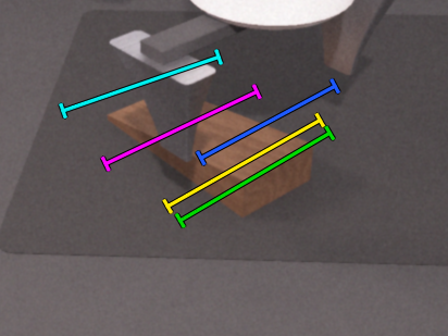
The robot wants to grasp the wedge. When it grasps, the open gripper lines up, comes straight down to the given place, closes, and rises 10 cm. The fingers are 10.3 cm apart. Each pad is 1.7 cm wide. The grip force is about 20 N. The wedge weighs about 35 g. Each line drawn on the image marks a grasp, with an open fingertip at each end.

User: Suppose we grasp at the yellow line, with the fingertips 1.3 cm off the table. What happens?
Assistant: It's held firmly, and lifts cleanly.
